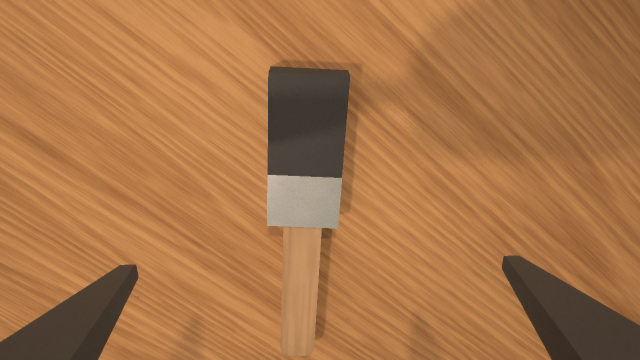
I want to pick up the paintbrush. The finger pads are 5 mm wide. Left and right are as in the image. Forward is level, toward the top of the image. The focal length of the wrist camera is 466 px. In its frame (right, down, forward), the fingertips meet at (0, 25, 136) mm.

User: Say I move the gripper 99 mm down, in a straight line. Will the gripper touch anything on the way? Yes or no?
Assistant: Yes

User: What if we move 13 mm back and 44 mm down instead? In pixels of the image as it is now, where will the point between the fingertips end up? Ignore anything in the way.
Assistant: (318, 225)

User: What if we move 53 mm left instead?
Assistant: (140, 267)

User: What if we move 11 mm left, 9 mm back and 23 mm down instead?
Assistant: (288, 248)

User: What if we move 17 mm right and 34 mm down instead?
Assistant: (365, 209)
